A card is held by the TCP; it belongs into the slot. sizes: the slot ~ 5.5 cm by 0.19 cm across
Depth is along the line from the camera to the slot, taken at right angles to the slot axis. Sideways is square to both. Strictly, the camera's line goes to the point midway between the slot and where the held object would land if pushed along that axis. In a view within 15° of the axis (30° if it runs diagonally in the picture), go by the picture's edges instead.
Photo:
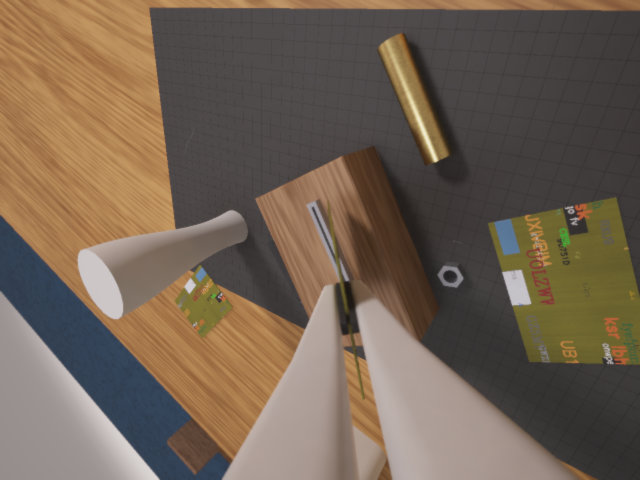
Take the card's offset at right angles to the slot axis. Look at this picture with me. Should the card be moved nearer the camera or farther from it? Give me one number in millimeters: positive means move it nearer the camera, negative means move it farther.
-7.9 mm

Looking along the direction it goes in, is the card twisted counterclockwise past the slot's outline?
No.

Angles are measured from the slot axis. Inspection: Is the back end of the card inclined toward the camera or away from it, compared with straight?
The back end is inclined 31° toward the camera.

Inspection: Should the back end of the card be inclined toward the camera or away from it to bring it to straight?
The back end should be inclined 31° away from the camera.

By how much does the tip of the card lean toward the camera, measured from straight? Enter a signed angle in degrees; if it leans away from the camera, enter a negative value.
-31°
